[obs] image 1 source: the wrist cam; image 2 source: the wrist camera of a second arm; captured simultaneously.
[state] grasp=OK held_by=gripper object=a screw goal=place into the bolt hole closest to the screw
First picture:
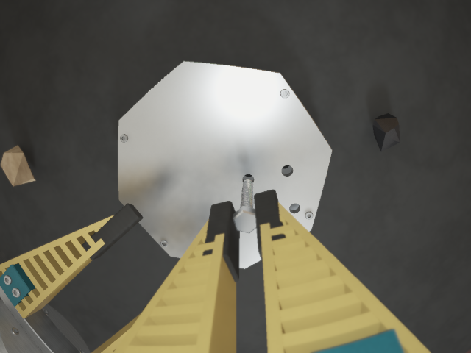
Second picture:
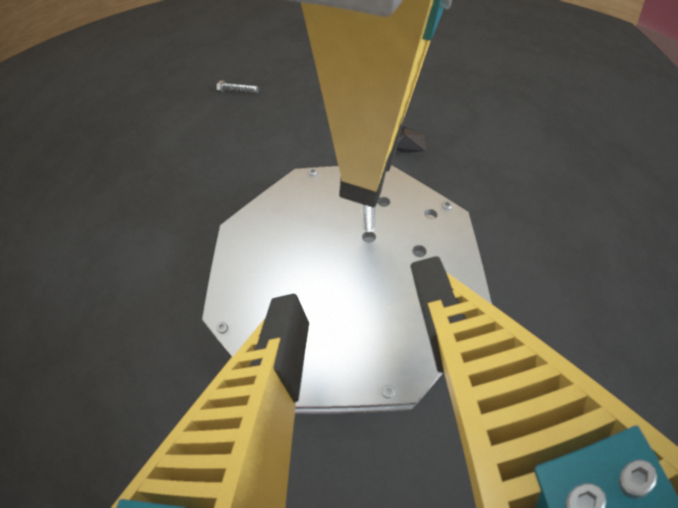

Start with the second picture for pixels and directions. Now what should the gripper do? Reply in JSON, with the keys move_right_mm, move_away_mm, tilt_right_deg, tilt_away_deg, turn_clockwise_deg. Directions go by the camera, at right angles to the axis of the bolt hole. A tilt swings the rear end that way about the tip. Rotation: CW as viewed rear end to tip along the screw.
{"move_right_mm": 0.0, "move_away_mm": 0.0, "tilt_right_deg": 0, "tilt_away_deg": 0, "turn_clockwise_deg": 0}
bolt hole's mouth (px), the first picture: (248, 179)
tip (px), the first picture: (248, 184)
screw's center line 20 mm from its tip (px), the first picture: (247, 199)
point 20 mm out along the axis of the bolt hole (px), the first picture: (247, 193)
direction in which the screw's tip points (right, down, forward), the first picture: [0.06, -0.32, 0.94]
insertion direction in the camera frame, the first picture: [0.06, -0.32, 0.94]
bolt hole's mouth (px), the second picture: (368, 236)
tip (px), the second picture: (368, 226)
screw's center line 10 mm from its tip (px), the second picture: (368, 212)
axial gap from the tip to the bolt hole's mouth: 7.5 mm
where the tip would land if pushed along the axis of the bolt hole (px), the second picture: (368, 236)
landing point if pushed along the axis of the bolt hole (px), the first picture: (248, 179)
